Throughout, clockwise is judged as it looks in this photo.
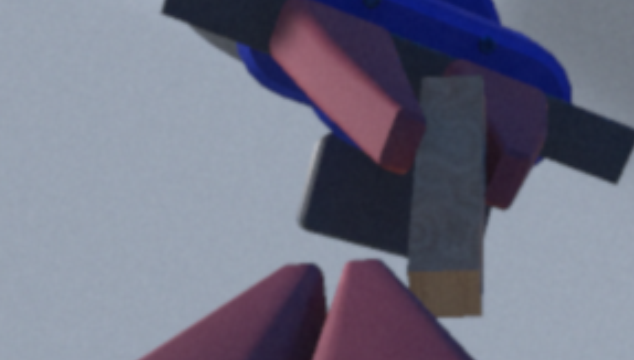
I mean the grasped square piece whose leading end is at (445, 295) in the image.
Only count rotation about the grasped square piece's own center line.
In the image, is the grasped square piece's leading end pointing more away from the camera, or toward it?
toward
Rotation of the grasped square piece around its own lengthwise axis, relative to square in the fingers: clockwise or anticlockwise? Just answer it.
anticlockwise
